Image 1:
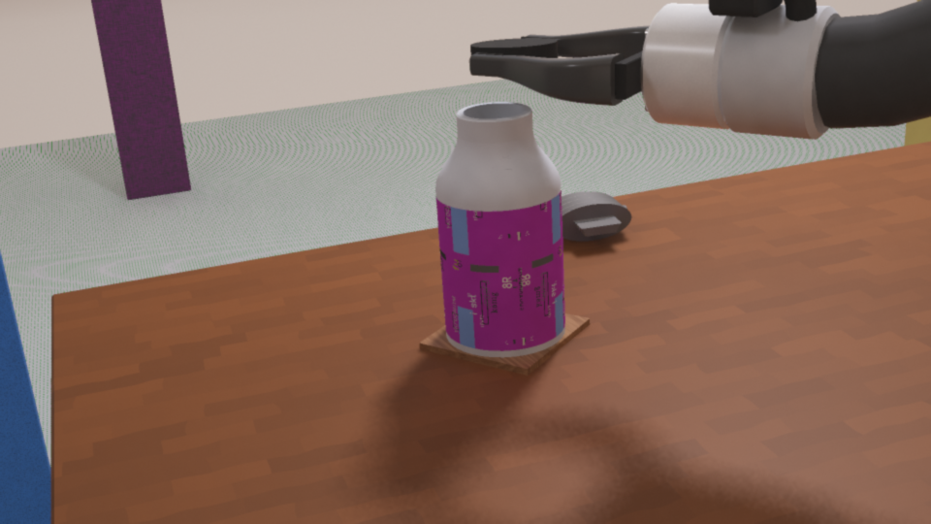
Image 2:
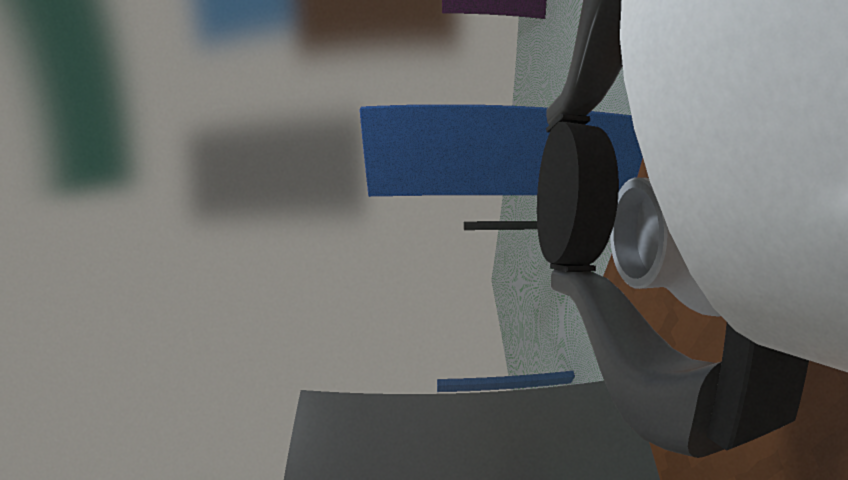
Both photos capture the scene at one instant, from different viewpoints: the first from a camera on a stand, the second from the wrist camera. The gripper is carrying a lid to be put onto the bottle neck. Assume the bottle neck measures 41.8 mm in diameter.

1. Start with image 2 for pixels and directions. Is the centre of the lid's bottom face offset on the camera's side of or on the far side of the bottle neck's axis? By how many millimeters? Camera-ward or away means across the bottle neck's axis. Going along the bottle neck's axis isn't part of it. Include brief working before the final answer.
Image 2: leading end at (589, 195), bottle neck at (634, 233)
Image 1: leading end at (514, 66), bottle neck at (494, 110)
Let g be the gap along the axis, d the offset away from image 2's camera, and s the offset downward in image 2
s ≈ -13.2 mm
In image 2 it looks 15.4 mm out along the axis: 0.85 g + 0.53 d + 0.03 s = 15.4
In image 1 it looks 12.5 mm across the axis (right is positive): -0.81 d - 0.58 s = 12.5
Solving: g = 22.3 mm, d = -6.0 mm
So: 6.0 mm to the camera's side

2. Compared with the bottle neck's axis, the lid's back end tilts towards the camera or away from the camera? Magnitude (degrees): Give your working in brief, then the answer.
If it were straight, the lid would be seen about 65° from end-on
It's seen about 68° from end-on
Its back end leans 68 - 65 = 3° away from the camera, so its leading end points towards the camera
So: 3 degrees away

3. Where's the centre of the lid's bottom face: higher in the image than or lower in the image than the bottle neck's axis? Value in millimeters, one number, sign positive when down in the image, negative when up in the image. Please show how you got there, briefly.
Leading end at (589, 195), bottle neck at (634, 233)
Gap along the axis ≈ 22.2 mm
Pushed straight on, it lands at (642, 197)
Its miss has a component of 36.1 px up in the image
Scale that way ≈ 2.73 px/mm
Offset = 36.1 / 2.73 = 13.2 mm
So: -13.2
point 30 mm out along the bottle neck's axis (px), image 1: (491, 56)
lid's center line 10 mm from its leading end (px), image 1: (513, 47)
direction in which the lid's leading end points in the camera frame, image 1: [0.05, 0.96, 0.29]
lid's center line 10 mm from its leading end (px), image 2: (562, 192)
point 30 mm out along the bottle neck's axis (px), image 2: (562, 233)
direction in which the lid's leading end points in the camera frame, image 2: [1.00, 0.07, -0.05]
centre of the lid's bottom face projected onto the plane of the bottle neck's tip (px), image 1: (516, 106)
